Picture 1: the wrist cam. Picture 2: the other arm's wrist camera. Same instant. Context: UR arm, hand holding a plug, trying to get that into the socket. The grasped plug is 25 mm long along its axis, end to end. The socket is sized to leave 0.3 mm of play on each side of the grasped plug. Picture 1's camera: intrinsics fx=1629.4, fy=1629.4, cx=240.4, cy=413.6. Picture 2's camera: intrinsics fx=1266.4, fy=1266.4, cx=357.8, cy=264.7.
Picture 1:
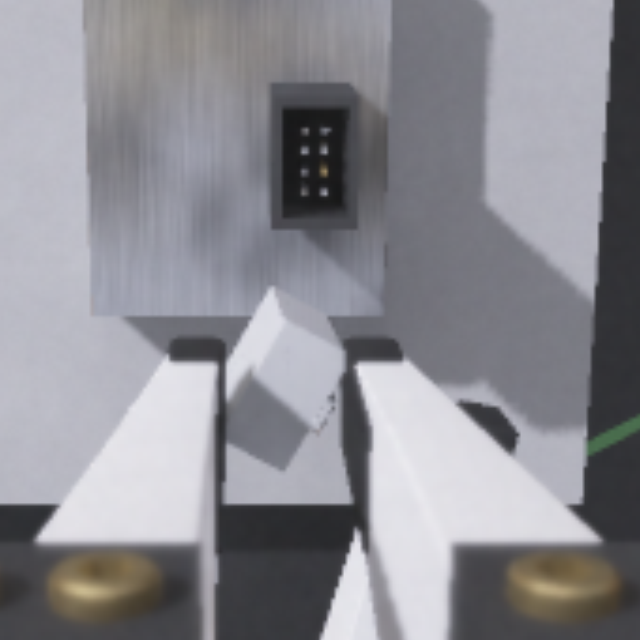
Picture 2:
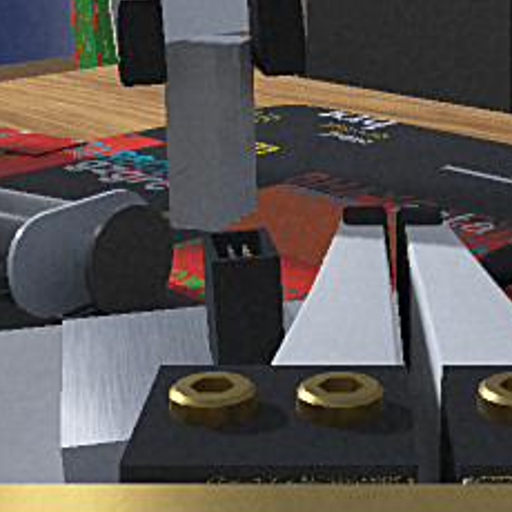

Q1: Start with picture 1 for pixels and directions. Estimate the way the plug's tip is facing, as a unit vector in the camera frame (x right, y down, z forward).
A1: [-0.04, -0.26, 0.97]
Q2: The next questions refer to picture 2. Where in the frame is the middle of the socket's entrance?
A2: x=239, y=243
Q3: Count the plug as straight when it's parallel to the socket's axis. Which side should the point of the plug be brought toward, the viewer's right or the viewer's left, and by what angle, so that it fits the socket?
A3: The viewer's right, 2°
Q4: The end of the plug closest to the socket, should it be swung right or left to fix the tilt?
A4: It should be swung right.
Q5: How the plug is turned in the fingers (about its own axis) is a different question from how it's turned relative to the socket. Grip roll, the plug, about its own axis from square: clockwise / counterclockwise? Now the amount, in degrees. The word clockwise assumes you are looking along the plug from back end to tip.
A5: 29° clockwise
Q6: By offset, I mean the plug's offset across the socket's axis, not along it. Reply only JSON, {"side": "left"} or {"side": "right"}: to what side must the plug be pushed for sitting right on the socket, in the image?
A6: {"side": "right"}
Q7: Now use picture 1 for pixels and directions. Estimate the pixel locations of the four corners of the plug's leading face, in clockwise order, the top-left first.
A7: x=271, y=284, x=326, y=314, x=272, y=407, x=218, y=378
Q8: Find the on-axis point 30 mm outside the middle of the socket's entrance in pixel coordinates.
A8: x=328, y=200
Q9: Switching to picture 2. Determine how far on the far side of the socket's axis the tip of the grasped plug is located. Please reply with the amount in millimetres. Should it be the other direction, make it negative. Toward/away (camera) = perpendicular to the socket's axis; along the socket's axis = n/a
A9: -20.9
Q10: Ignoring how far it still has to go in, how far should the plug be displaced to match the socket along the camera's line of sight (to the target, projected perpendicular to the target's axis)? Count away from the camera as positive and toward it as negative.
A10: +20.9 mm
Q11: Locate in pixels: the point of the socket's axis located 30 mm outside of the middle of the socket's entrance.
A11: x=227, y=54
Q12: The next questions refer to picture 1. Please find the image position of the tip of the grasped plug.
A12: x=272, y=346
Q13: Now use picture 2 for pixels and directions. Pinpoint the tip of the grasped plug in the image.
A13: x=215, y=218
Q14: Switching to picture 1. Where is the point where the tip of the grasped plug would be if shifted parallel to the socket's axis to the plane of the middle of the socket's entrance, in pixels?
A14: x=270, y=326
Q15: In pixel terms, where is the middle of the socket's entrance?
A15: x=315, y=163
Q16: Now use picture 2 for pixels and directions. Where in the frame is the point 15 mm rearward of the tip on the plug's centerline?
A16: x=211, y=112
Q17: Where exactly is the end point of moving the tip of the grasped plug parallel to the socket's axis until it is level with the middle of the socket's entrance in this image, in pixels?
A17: x=219, y=288
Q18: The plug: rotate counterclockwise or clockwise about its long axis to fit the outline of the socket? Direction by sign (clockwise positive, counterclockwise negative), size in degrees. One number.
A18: -29
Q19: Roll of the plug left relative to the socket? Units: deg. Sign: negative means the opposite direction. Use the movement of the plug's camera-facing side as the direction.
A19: 29
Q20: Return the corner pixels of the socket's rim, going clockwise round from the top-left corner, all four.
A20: x=209, y=234, x=258, y=230, x=270, y=254, x=218, y=258
